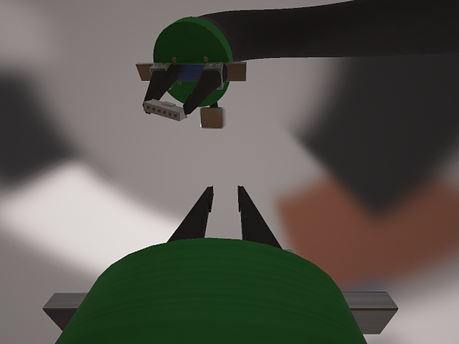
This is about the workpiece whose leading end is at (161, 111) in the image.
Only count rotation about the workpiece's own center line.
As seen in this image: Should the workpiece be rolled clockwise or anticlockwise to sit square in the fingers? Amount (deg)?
15° anticlockwise
